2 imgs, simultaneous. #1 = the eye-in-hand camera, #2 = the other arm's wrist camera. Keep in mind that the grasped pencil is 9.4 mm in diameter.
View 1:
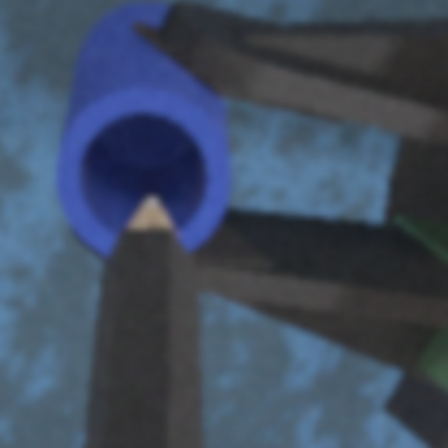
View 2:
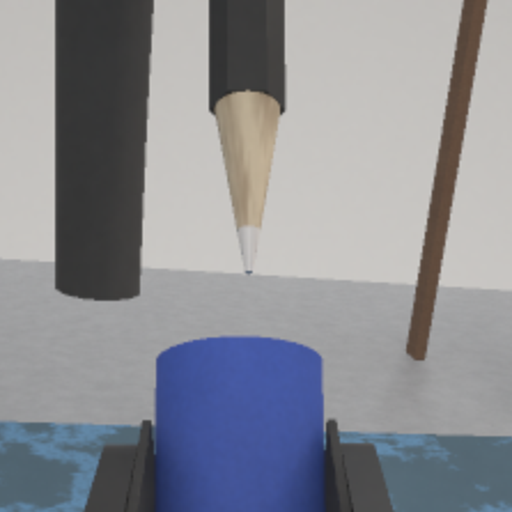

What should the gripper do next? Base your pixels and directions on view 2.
It's lined up and straight, so guide it straight in.
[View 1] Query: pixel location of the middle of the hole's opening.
x=143, y=178
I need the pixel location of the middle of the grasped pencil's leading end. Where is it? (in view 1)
x=151, y=201
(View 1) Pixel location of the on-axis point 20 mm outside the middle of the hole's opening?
x=140, y=237
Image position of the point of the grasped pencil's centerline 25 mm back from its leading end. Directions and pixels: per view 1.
x=148, y=284
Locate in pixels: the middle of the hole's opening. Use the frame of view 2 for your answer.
x=239, y=363
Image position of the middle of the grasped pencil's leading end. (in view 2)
x=248, y=272
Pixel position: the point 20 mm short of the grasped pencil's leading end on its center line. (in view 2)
x=247, y=116
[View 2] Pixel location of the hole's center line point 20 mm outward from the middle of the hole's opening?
x=238, y=204
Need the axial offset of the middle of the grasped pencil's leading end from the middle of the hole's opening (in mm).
11.1
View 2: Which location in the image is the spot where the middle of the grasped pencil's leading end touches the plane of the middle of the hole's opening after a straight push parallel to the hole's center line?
x=249, y=362
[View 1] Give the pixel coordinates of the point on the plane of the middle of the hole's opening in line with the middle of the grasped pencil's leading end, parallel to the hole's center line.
x=152, y=170
